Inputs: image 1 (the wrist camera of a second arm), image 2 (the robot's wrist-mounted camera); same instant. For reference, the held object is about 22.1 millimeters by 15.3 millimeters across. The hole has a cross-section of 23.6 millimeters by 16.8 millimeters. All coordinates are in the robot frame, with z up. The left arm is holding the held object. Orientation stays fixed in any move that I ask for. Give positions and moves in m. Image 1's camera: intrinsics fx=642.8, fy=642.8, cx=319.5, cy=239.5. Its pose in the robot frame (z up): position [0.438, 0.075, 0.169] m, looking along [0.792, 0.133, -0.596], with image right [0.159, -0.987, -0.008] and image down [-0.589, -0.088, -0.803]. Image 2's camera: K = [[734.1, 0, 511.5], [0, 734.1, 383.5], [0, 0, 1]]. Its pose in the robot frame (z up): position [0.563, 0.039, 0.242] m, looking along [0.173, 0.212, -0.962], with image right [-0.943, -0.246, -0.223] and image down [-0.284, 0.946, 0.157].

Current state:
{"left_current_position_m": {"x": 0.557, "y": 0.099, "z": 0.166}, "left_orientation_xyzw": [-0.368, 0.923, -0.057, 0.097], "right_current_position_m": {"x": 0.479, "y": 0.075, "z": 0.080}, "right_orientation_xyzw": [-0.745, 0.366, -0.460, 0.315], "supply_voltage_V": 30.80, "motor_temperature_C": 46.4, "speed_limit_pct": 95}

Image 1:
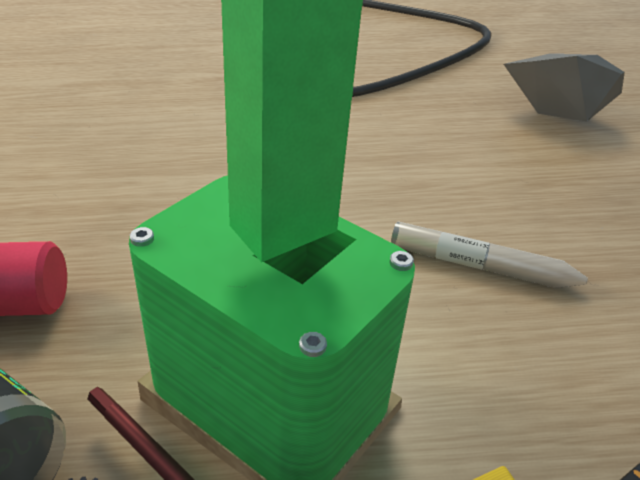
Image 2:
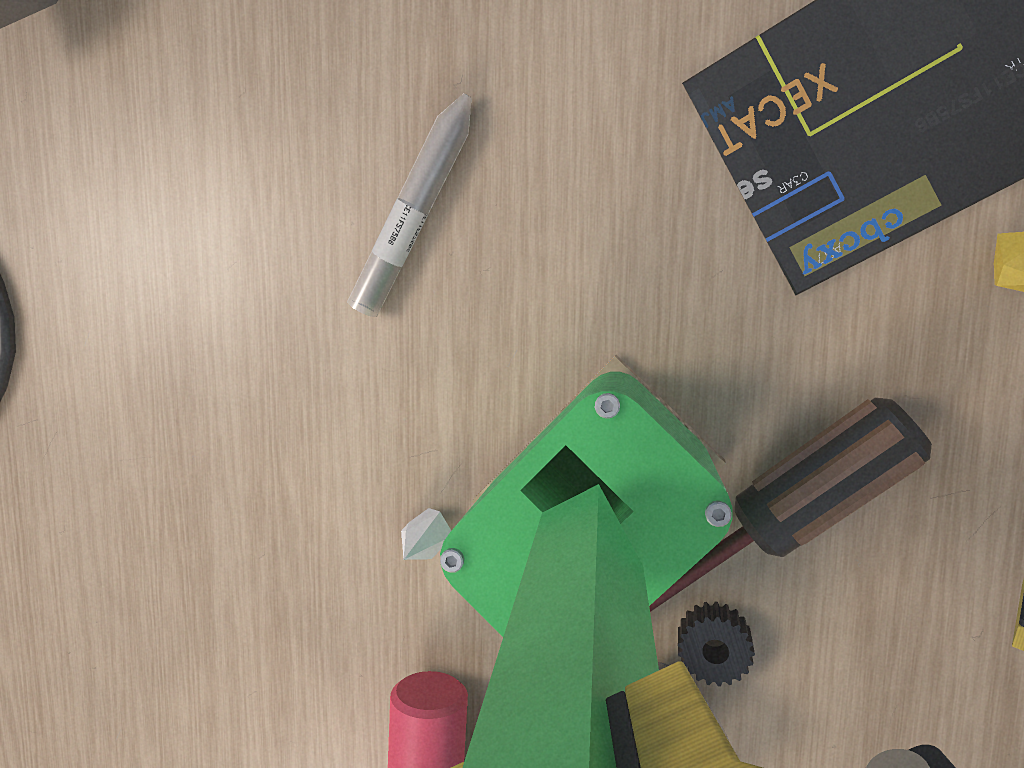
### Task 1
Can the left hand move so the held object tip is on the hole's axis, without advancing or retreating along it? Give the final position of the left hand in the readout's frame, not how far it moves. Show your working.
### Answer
Now at {"x": 0.557, "y": 0.099, "z": 0.166}
Move by {"x": 0.006, "y": -0.005, "z": 0.000}
x: 0.557 + 0.006 = 0.563
y: 0.099 - 0.005 = 0.094
z: 0.166 + 0.000 = 0.166
So: {"x": 0.563, "y": 0.094, "z": 0.166}

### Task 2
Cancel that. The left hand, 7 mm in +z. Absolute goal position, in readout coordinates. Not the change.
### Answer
{"x": 0.557, "y": 0.099, "z": 0.173}

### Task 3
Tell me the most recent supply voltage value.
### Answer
30.80 V
